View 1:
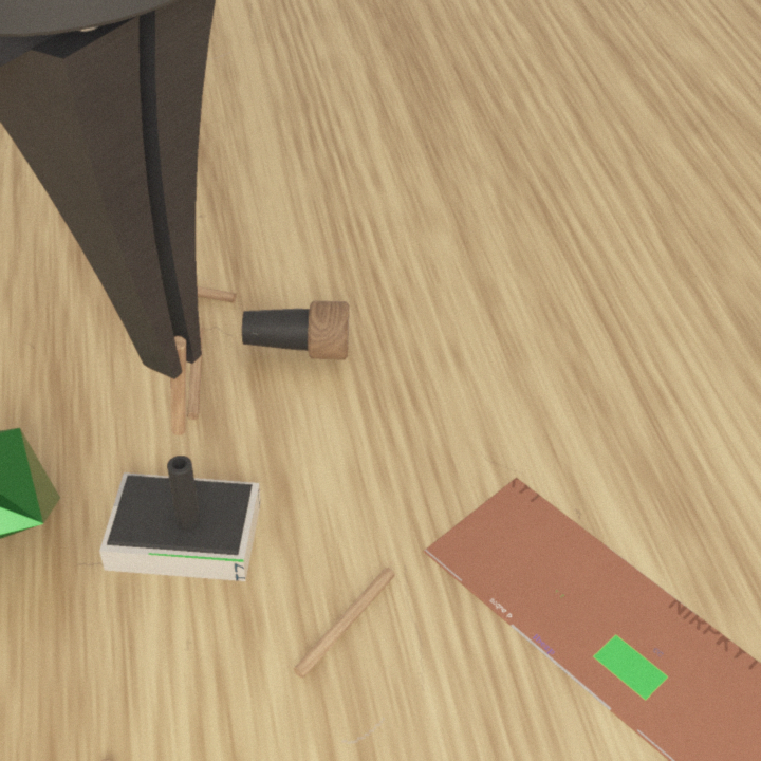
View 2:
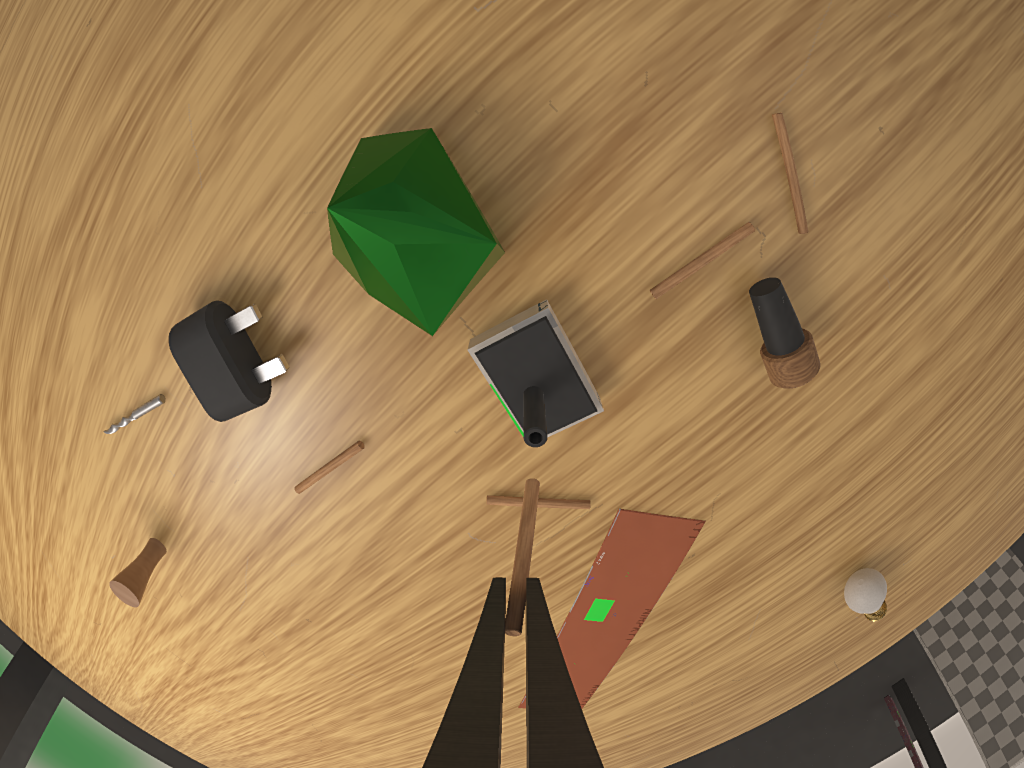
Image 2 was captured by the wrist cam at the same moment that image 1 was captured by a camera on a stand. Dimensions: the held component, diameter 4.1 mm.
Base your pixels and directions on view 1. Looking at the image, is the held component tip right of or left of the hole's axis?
Right
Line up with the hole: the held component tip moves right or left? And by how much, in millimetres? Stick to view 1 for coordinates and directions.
1 mm left
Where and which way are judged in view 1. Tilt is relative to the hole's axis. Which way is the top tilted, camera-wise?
Toward the camera.
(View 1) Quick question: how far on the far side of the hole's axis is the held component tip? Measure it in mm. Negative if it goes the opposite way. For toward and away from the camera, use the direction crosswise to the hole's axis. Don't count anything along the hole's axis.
-3
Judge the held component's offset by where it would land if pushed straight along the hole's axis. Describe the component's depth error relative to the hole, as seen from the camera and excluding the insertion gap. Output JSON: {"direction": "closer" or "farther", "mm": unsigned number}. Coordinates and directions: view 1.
{"direction": "closer", "mm": 3}
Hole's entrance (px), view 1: (179, 463)
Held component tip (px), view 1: (178, 429)
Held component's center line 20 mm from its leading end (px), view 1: (178, 393)
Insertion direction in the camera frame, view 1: [-0.03, 0.70, 0.71]
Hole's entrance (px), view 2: (535, 438)
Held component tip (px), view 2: (532, 482)
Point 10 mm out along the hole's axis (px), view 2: (536, 456)
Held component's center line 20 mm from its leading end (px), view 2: (525, 542)
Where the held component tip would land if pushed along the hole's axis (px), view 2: (531, 446)
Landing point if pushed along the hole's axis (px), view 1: (184, 470)
